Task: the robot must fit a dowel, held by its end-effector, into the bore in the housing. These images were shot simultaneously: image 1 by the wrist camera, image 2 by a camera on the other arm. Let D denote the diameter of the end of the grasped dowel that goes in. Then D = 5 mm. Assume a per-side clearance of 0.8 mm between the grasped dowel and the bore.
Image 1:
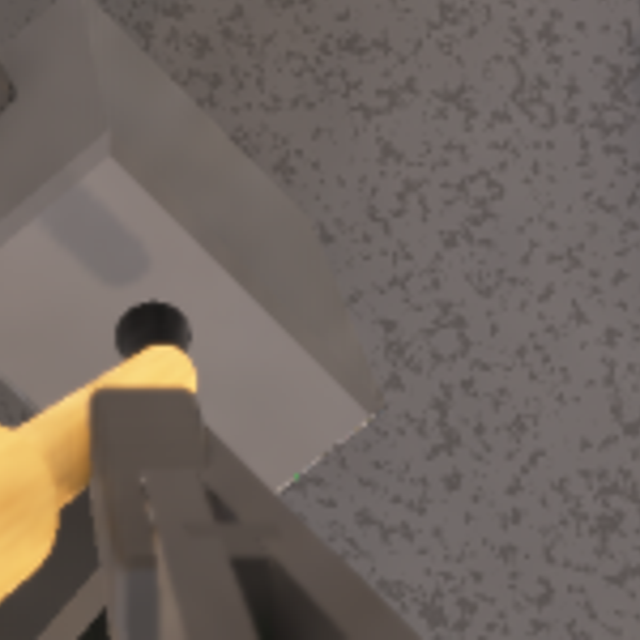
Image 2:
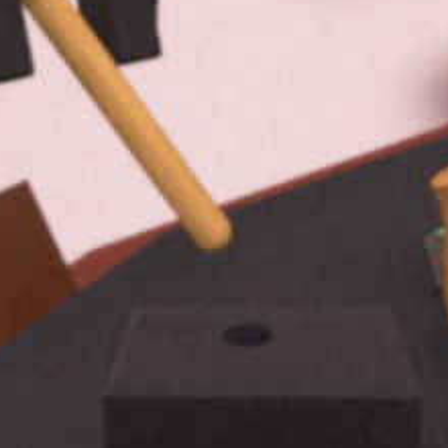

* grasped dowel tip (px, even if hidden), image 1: (171,374)
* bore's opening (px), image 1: (152,336)
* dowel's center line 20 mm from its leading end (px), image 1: (96,427)
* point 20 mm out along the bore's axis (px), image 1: (189,506)
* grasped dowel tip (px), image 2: (223,247)
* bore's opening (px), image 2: (247,335)
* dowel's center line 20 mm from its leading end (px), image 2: (133,122)
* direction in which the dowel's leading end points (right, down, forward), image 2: [0.57, 0.81, 0.14]
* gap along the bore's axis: 10.8 mm
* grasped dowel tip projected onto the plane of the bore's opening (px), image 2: (224,325)
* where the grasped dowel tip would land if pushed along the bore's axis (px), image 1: (153,291)

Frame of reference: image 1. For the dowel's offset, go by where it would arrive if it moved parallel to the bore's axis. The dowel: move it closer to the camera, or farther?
Farther

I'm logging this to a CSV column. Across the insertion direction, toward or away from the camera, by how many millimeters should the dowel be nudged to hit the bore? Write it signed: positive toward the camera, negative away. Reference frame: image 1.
-4.1

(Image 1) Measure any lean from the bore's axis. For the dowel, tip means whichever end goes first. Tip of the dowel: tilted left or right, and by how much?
Right by 17°

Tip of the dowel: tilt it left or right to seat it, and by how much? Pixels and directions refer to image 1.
Left by 17°

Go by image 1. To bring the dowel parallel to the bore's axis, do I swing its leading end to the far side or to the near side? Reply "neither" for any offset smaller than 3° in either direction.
near side

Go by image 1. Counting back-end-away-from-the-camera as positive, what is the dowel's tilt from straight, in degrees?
-30 degrees

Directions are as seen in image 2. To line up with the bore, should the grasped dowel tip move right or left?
right

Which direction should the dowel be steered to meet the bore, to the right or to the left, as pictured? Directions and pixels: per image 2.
It should be steered to the right.
